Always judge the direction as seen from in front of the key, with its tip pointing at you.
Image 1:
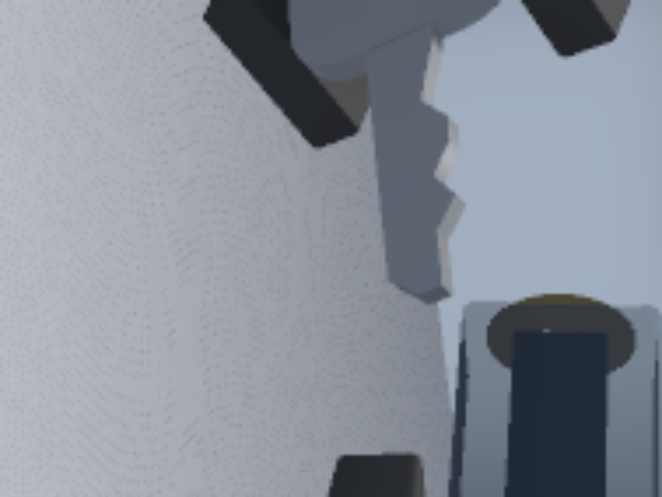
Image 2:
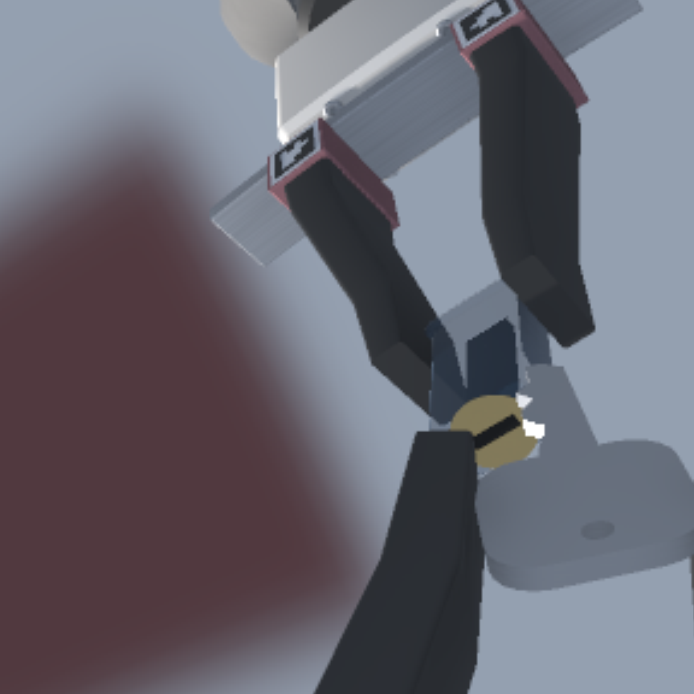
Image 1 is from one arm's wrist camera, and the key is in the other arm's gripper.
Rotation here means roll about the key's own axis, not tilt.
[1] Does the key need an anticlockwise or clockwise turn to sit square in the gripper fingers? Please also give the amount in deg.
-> 7° anticlockwise
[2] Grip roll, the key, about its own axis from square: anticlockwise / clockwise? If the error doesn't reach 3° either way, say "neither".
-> Clockwise
